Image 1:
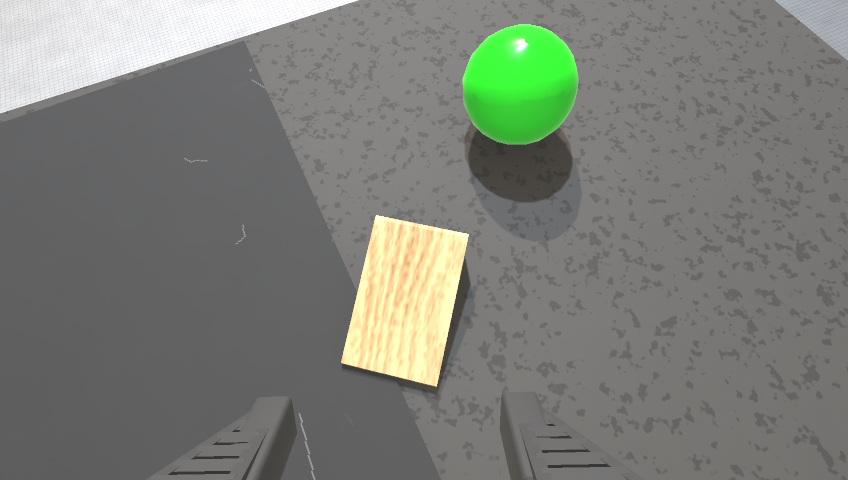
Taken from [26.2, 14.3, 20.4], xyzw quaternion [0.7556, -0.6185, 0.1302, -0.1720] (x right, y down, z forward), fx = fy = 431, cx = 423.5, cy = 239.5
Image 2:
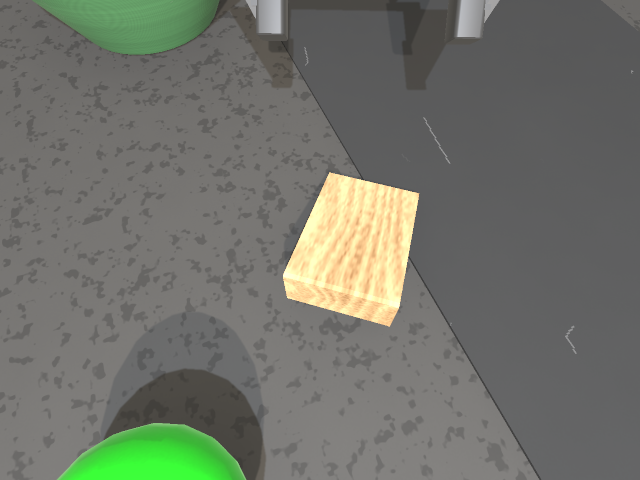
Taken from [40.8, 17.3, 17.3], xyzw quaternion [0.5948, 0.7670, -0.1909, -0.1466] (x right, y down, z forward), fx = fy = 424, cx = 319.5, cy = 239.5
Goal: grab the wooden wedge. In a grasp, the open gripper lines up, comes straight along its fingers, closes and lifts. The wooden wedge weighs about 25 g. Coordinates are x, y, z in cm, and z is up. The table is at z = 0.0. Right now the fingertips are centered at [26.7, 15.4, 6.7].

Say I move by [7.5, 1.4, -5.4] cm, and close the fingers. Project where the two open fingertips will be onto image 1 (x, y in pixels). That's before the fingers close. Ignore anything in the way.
[349, 253] and [475, 250]

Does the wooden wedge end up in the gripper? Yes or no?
Yes
